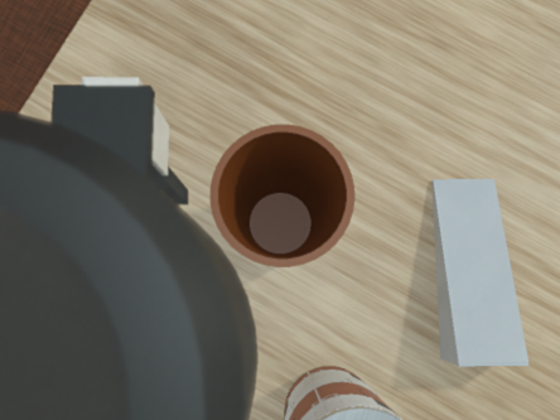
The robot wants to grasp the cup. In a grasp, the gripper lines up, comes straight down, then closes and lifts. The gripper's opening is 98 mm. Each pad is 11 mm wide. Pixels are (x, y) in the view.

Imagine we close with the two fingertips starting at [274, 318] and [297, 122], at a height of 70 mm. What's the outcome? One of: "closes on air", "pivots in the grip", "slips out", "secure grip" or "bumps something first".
secure grip
